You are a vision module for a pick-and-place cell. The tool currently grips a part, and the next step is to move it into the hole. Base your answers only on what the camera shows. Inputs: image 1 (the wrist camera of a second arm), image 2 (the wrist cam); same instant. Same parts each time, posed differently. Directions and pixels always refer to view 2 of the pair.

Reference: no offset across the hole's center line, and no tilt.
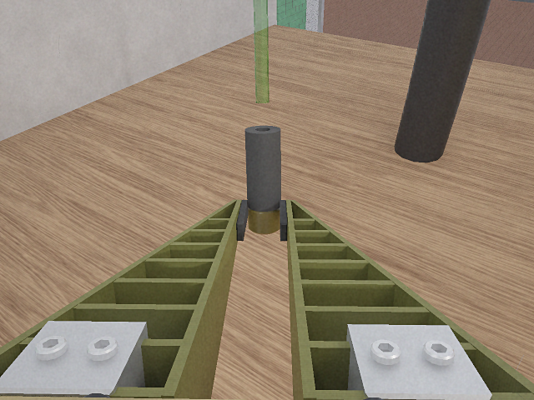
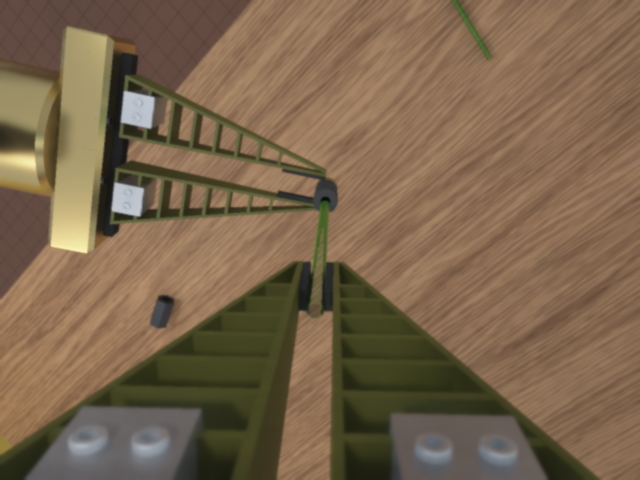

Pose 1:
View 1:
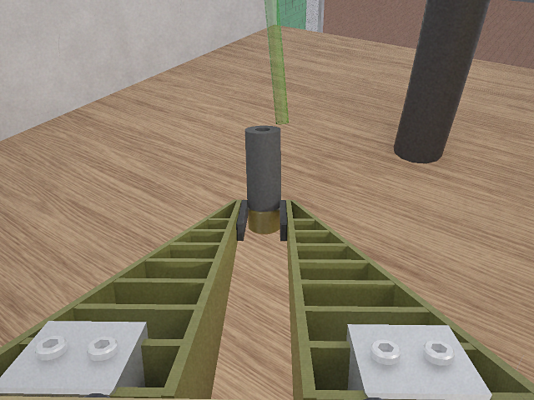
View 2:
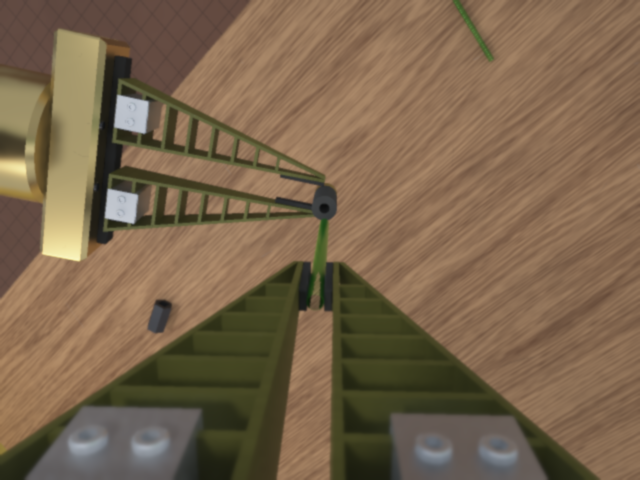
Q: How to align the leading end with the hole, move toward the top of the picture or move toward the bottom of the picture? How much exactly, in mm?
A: Up, 7.6 mm
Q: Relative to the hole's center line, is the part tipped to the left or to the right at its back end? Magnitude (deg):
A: 0°
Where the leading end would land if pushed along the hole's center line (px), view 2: (324, 222)
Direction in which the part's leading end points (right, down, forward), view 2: [0.03, -0.19, 0.98]

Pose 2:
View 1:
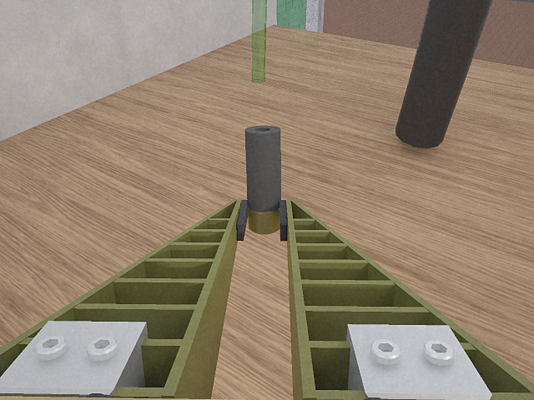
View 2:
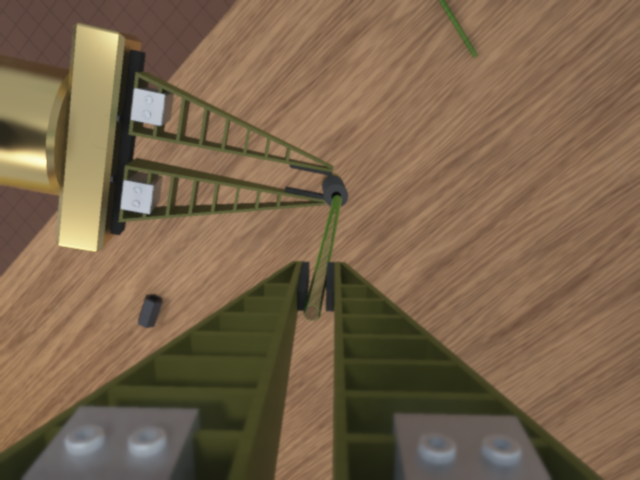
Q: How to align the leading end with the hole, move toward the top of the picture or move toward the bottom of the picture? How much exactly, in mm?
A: Down, 1.6 mm
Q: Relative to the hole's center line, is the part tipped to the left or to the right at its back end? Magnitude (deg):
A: Left, 7°
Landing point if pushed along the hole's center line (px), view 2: (335, 193)
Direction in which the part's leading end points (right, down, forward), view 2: [0.08, -0.30, 0.95]

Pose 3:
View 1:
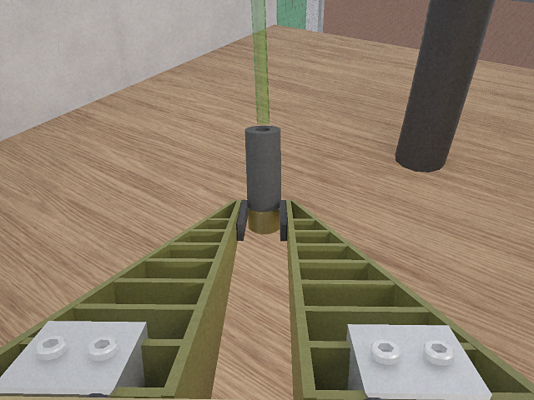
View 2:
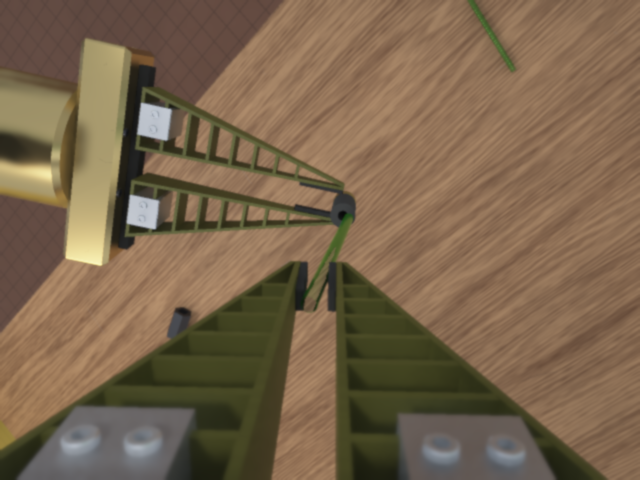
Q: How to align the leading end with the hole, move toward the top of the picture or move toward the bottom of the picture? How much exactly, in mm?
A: Up, 0.8 mm
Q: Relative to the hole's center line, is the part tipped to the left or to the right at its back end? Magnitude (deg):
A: Left, 4°
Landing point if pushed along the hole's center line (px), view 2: (348, 217)
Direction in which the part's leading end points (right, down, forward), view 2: [0.13, -0.21, 0.97]

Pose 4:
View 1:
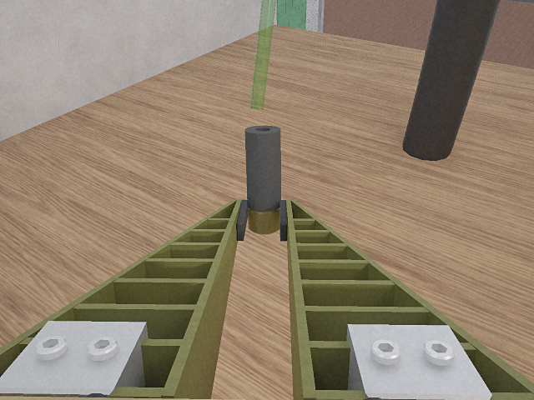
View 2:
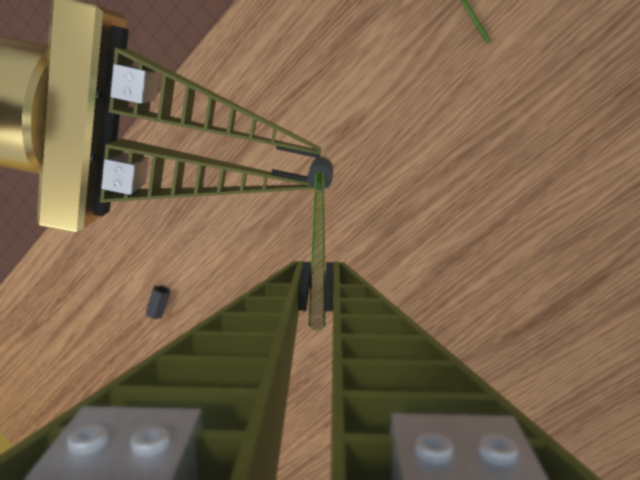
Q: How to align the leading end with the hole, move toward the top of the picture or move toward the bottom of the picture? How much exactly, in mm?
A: Down, 2.1 mm
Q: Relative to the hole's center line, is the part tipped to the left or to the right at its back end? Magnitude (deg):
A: Right, 1°
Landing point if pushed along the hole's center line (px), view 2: (320, 173)
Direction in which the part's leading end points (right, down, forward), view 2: [0.01, -0.41, 0.91]
